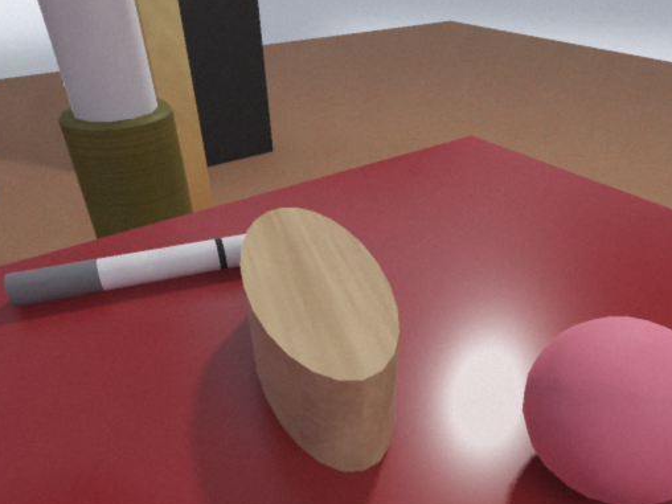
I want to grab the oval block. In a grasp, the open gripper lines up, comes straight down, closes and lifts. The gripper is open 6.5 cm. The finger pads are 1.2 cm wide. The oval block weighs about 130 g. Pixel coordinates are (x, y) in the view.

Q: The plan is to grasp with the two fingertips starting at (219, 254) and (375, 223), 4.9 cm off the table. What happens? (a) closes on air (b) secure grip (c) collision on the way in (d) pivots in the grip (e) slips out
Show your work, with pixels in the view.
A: Way in: clear.
Between the pads: nothing. They close 0.7 cm short of it.
Answer: a
